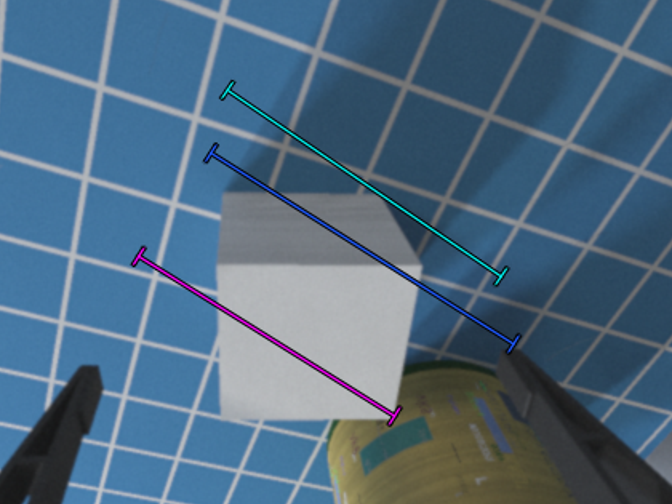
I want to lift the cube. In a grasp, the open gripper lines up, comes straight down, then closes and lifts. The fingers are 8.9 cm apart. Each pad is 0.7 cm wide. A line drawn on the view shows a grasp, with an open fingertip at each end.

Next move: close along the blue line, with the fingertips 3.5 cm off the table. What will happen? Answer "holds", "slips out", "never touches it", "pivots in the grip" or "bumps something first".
slips out
